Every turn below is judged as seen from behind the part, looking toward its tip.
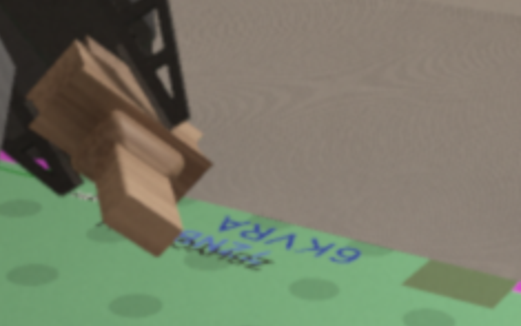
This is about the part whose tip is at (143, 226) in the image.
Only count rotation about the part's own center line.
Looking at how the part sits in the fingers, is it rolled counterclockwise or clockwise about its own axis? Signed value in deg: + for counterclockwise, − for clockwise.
-18.2
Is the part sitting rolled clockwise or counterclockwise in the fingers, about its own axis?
Clockwise
